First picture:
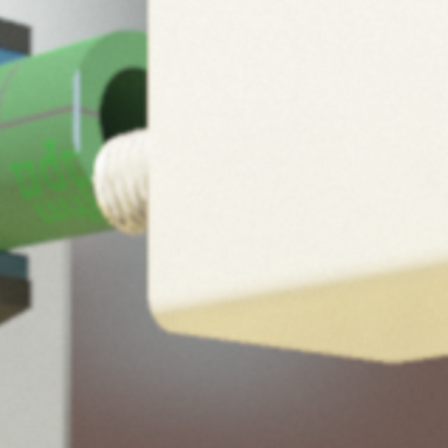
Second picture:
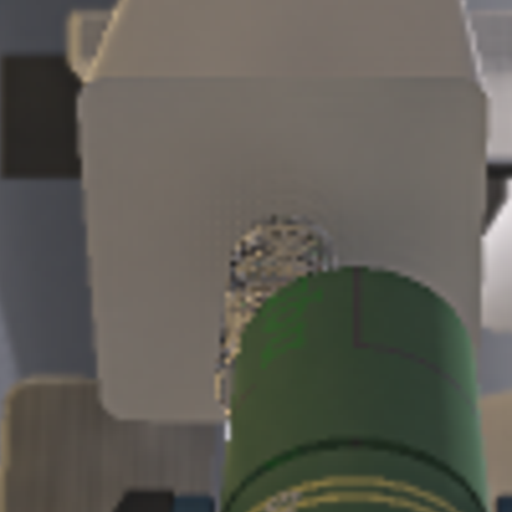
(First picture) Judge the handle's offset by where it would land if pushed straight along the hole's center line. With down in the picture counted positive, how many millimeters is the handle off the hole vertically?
4.4 mm

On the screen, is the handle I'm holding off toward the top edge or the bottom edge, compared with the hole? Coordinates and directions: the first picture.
bottom

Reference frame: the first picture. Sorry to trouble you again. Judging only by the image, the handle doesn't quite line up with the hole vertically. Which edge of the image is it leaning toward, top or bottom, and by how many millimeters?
Bottom, 4.4 mm

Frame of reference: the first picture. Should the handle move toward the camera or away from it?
away

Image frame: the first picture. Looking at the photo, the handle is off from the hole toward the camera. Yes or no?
Yes

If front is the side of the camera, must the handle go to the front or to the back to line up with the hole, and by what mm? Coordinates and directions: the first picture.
To the back, 3.2 mm.
